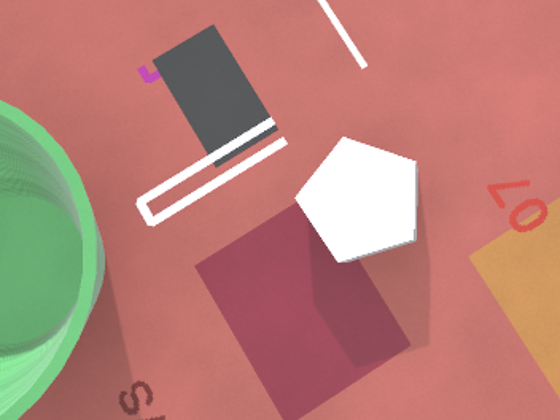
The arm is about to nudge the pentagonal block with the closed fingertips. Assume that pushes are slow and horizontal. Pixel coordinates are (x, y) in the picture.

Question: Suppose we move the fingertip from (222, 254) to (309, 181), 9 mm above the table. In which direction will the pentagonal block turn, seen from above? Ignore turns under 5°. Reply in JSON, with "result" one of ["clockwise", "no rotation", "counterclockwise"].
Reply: {"result": "clockwise"}
